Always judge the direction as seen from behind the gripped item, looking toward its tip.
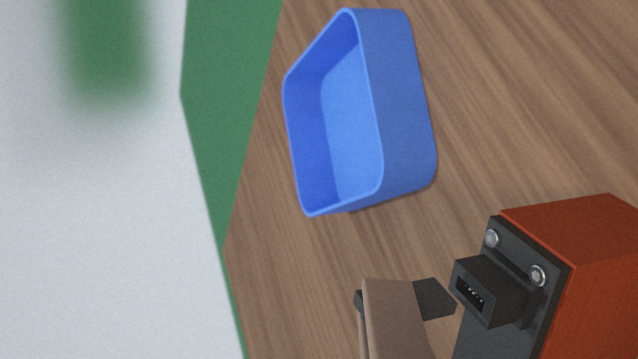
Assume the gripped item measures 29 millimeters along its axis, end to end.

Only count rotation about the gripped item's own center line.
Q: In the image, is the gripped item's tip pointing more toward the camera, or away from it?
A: away
